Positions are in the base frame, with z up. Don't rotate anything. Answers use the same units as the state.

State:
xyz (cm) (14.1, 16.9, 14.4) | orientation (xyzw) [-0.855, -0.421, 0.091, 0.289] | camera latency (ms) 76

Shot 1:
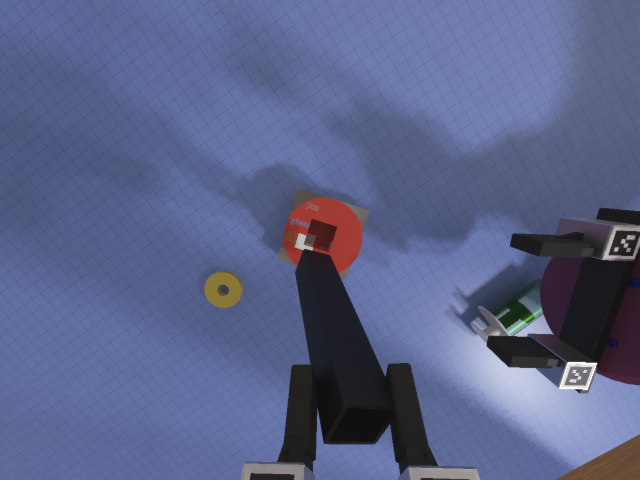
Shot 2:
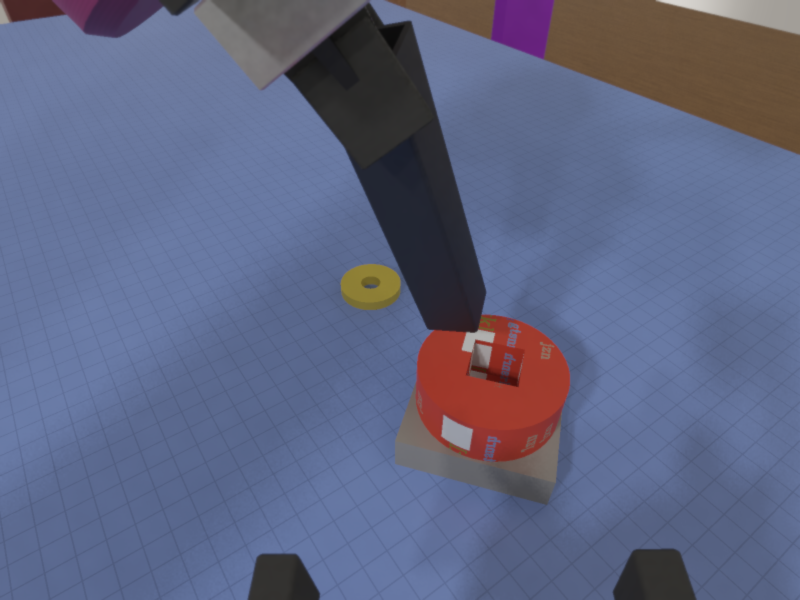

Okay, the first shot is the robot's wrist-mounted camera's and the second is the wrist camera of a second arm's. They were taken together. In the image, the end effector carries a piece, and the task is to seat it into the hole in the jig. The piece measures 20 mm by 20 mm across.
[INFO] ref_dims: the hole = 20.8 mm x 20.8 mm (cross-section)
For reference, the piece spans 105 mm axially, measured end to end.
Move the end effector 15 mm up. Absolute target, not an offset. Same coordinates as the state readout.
(14.1, 16.9, 15.9)
